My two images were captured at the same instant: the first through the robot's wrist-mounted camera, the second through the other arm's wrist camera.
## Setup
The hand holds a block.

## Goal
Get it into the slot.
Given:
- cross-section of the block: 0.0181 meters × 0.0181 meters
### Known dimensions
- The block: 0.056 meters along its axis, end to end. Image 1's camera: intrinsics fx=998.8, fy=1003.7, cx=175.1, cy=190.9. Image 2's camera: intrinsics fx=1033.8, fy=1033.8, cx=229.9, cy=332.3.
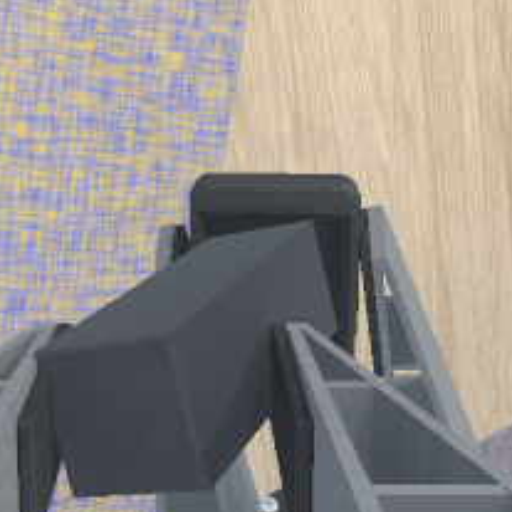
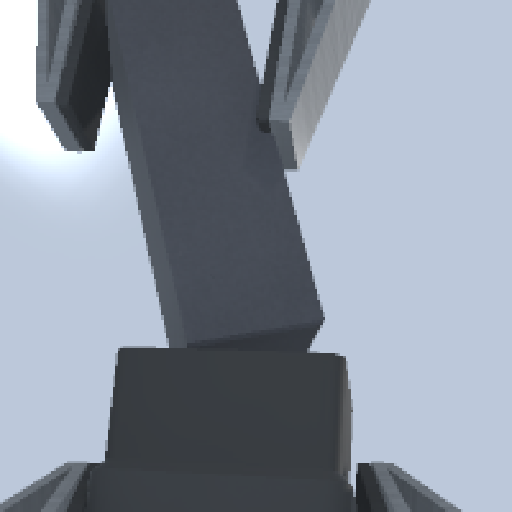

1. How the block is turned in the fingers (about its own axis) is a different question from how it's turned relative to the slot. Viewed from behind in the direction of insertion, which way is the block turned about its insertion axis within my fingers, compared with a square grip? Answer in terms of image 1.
Anticlockwise

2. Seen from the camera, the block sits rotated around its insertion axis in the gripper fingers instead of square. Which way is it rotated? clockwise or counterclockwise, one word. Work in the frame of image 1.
counterclockwise

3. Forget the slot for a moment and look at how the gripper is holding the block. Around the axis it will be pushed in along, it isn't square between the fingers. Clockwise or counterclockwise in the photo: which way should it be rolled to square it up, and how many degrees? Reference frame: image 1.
clockwise, 15 degrees

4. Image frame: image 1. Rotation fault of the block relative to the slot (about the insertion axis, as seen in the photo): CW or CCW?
CCW

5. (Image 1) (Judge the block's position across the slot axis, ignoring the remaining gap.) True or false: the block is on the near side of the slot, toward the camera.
True

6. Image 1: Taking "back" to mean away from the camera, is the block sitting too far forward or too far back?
too far forward

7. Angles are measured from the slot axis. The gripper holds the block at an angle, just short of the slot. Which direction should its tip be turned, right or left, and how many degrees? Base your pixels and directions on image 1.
Left, 17 degrees

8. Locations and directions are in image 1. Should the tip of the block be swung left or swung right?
It should be swung left.

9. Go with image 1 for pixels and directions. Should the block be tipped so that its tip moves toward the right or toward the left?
Its tip should move toward the left.

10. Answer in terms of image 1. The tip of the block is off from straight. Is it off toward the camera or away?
toward

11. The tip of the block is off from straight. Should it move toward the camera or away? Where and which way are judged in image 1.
away
